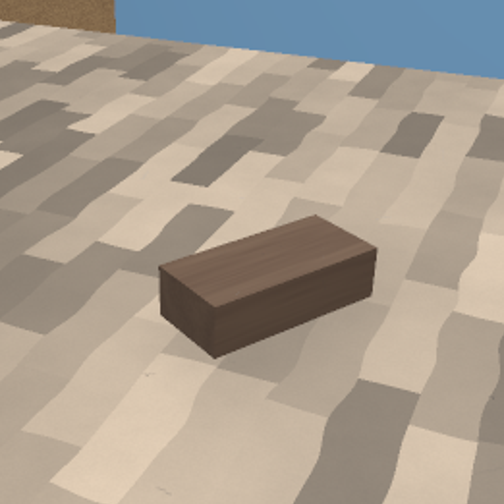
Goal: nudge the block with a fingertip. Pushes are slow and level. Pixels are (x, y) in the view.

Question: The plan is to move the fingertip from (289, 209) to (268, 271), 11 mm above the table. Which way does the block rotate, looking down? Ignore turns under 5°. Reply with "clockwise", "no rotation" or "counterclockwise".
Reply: clockwise
